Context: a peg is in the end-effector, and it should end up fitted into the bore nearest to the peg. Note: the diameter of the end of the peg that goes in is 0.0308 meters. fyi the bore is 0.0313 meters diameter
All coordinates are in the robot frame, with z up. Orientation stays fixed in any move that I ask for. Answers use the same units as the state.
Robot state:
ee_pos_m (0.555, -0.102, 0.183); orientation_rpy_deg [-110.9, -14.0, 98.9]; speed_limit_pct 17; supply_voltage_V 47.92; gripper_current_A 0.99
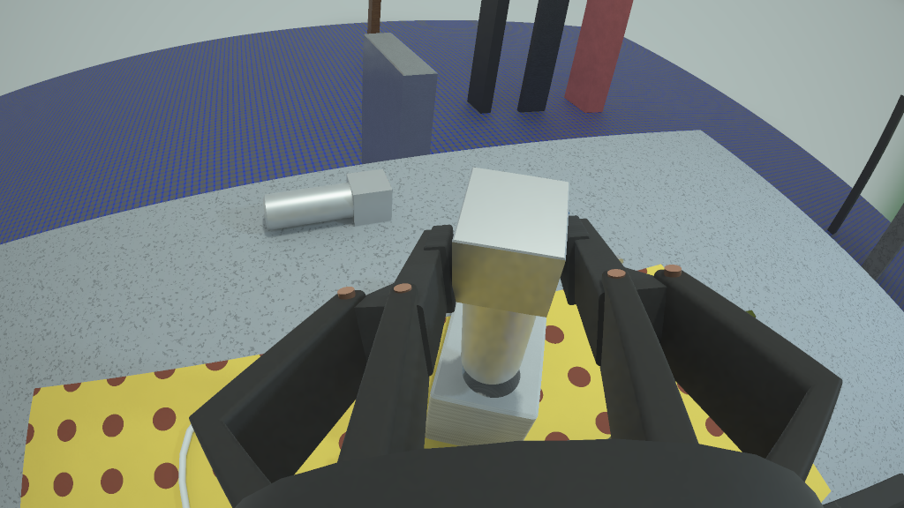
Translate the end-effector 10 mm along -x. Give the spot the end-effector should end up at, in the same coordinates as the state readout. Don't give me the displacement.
(0.545, -0.102, 0.183)

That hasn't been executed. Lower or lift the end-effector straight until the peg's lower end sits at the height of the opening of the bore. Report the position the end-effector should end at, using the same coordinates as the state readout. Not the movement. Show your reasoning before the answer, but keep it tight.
Now at (0.555, -0.102, 0.183)
Move by (0.000, 0.000, -0.013)
x: 0.555 + 0.000 = 0.555
y: -0.102 + 0.000 = -0.102
z: 0.183 - 0.013 = 0.170
Answer: (0.555, -0.102, 0.170)
